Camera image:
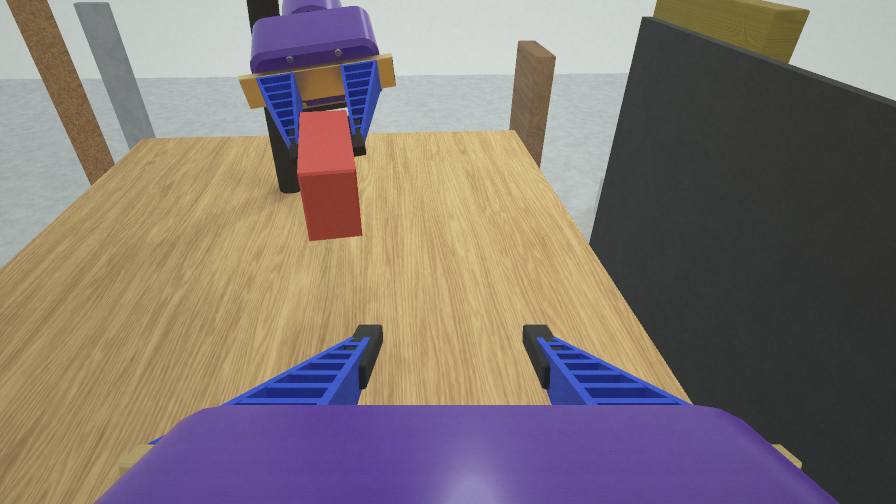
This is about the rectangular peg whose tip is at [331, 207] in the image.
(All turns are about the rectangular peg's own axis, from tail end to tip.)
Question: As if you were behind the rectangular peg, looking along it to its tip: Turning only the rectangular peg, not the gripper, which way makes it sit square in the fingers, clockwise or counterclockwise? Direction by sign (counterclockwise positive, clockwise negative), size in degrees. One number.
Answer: -7

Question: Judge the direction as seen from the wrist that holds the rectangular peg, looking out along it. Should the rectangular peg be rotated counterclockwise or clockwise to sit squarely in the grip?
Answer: clockwise

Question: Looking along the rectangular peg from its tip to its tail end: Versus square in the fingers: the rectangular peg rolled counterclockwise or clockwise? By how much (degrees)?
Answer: clockwise, 7°
